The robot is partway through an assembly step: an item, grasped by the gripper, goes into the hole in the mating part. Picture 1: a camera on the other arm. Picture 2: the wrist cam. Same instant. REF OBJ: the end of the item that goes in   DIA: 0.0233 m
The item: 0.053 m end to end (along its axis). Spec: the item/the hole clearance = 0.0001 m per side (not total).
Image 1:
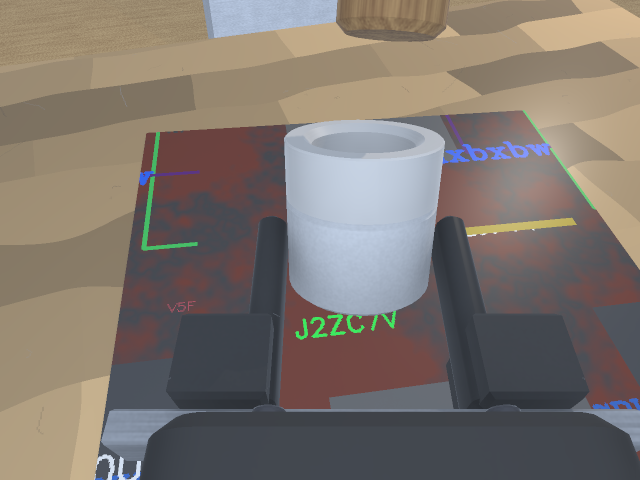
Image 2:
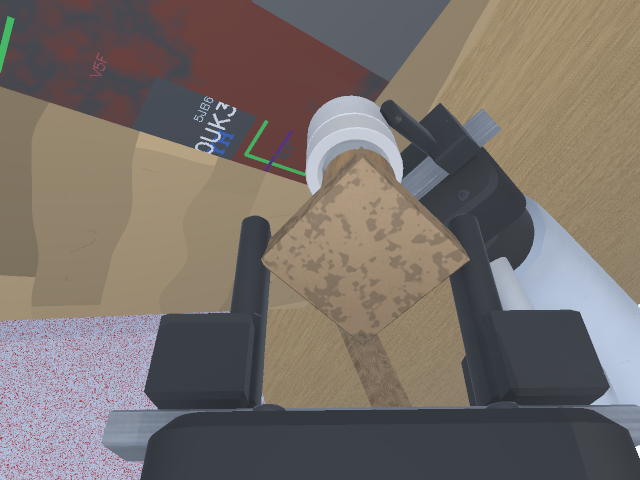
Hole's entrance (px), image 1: (363, 136)
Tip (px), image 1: (389, 36)
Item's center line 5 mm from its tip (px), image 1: (391, 10)
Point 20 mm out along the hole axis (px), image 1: (367, 39)
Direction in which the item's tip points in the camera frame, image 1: [-0.07, 0.95, 0.30]
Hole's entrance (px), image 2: (354, 174)
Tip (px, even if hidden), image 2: (358, 182)
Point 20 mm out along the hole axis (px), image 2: (358, 201)
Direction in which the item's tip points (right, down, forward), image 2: [0.06, -0.43, 0.90]
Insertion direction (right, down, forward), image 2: [-0.01, -0.56, 0.83]
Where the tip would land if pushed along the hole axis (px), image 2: (354, 156)
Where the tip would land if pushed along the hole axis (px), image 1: (383, 131)
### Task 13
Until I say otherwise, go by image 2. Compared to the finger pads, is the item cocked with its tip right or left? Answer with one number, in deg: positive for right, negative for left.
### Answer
4
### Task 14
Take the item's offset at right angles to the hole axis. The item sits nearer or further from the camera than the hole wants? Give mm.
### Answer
Nearer, 7 mm.
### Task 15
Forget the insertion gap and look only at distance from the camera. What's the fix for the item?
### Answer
Move it away from the camera.
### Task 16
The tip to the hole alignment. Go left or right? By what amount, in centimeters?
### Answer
Left, 0.1 cm
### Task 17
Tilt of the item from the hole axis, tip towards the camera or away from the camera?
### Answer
Away
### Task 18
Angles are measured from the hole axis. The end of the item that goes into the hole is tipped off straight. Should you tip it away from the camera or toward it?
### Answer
toward
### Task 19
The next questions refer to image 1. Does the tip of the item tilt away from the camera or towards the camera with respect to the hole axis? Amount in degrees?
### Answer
Towards, 9°
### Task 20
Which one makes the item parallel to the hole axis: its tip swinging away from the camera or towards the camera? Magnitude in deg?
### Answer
Away, 9°
